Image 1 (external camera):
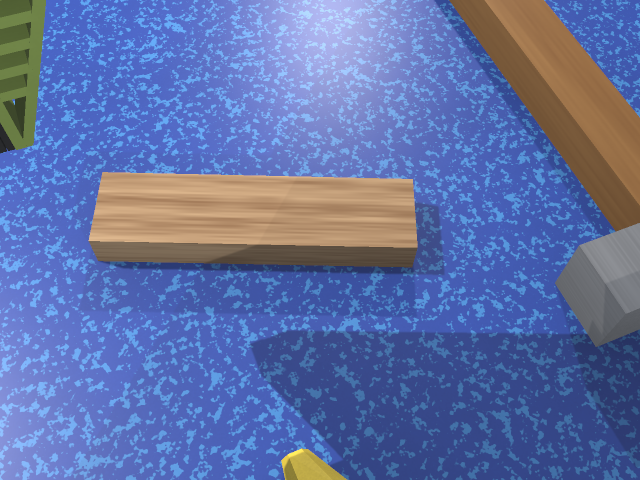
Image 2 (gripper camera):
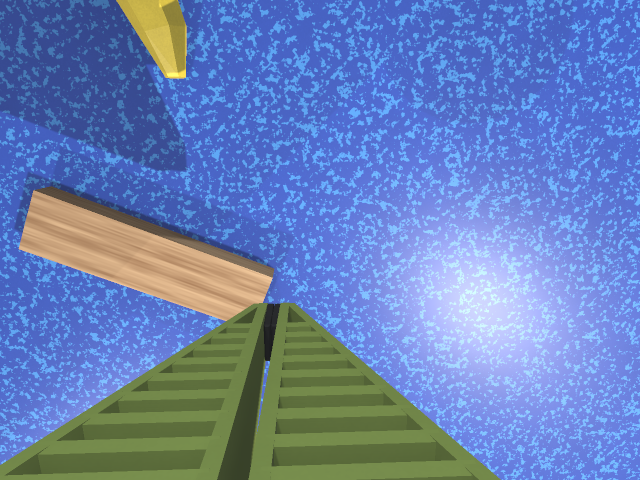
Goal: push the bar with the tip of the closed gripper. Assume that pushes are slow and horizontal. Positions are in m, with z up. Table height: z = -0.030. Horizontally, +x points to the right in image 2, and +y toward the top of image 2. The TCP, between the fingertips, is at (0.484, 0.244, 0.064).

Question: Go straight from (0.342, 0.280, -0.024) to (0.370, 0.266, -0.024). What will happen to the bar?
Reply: It slides along with almost no turn.

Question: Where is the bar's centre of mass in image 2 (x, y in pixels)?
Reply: (153, 259)
